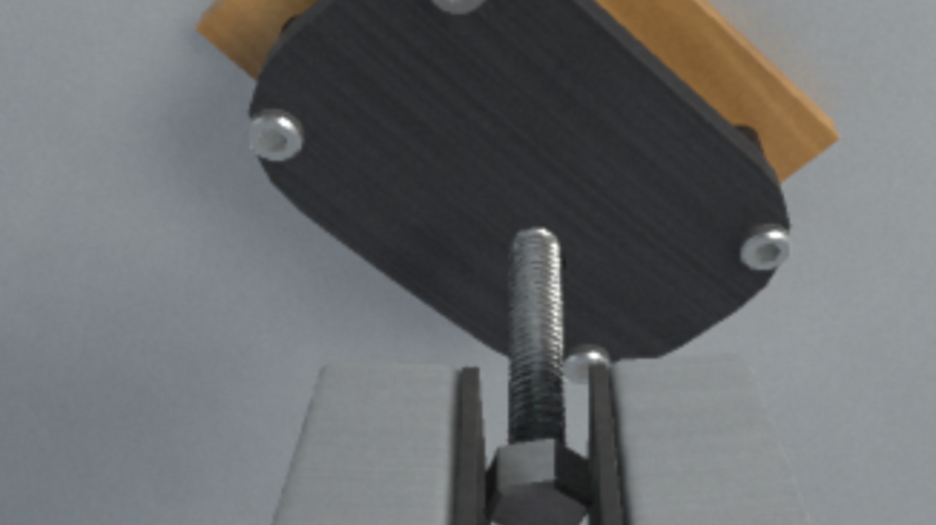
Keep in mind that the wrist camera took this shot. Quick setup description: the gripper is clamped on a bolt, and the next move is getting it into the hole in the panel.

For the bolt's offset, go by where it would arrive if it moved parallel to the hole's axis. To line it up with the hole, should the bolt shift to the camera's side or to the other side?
the other side
